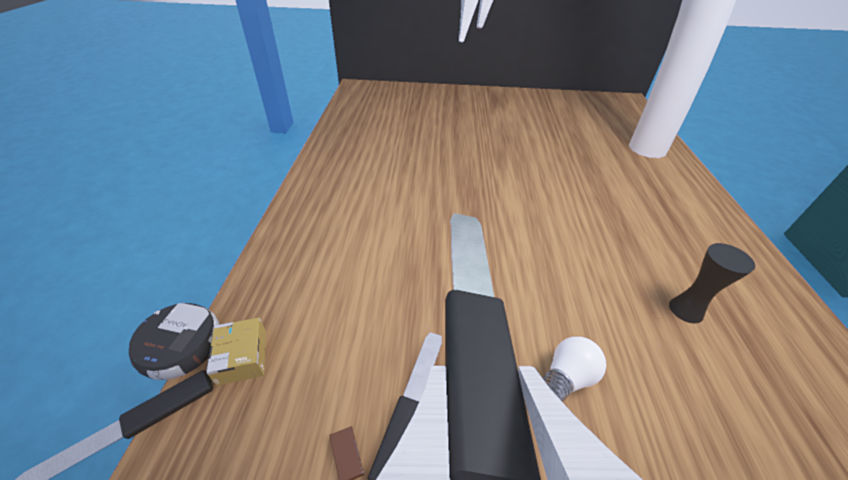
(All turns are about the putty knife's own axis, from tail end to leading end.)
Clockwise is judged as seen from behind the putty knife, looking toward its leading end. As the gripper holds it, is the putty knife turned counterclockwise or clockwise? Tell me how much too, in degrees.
14.1° clockwise
